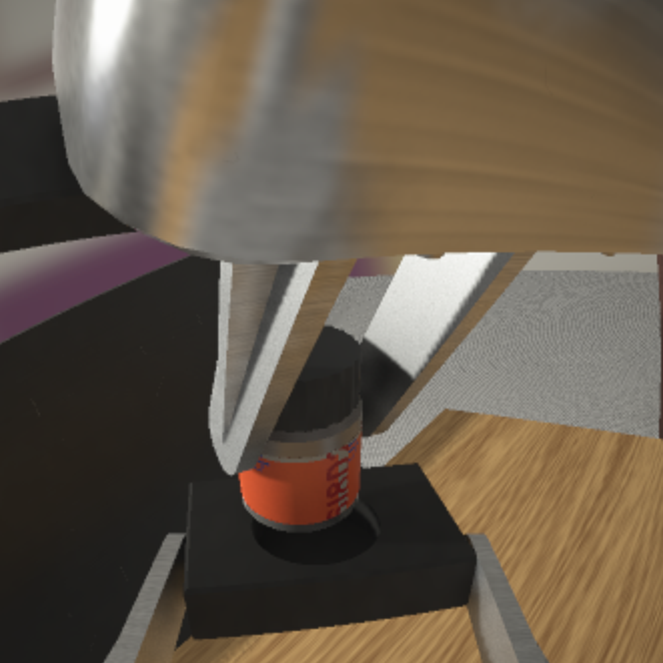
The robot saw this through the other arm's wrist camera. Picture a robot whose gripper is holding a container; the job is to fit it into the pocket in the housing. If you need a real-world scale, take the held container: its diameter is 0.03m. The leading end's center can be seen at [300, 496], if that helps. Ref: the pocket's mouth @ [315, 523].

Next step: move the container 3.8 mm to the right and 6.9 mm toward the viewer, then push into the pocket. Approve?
No. Tilt the container's rear end 9° away from the viewer, pivoting on its leading end. Then make that move, and guide it straight in.
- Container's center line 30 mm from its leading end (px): [296, 397]
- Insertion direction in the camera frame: [-0.01, 0.89, 0.45]
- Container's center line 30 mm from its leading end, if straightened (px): [298, 388]
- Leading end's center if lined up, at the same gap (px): [315, 511]
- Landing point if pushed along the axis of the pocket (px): [301, 508]
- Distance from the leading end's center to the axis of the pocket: 7.8 mm
